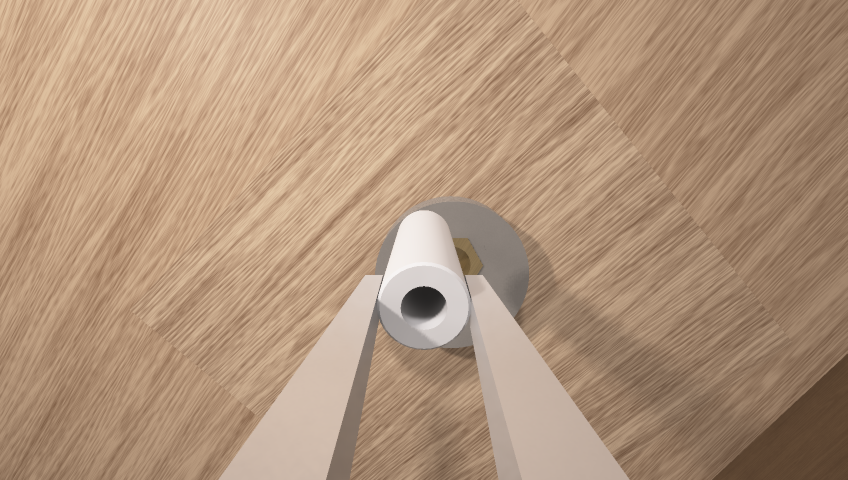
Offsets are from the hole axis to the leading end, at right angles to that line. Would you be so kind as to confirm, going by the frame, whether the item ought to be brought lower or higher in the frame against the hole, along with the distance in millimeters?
Lower, 37.6 mm
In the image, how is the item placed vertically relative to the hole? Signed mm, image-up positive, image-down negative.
+37.6 mm
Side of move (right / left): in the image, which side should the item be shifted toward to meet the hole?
Right
